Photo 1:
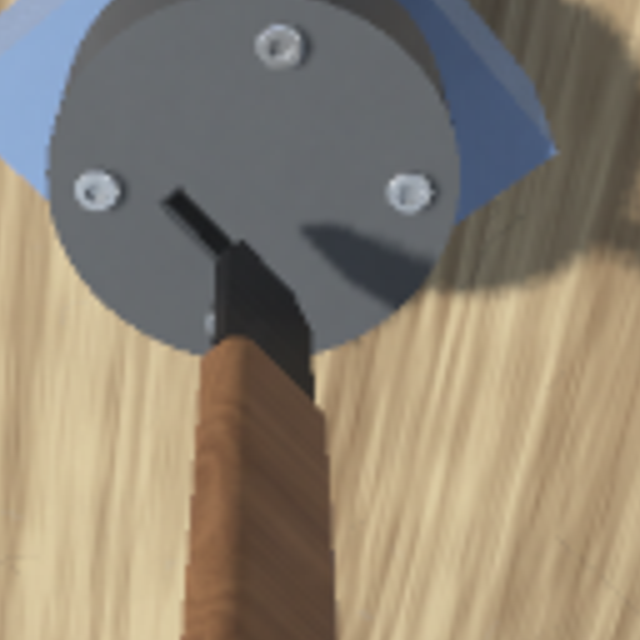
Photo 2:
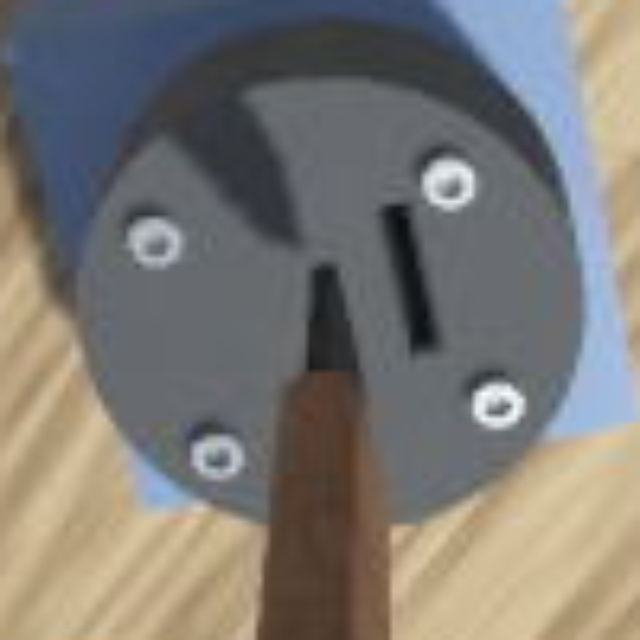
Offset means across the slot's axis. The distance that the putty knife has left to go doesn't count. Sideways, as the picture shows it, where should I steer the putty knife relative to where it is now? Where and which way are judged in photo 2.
Further right
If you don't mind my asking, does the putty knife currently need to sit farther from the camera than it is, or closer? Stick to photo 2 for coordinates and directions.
farther
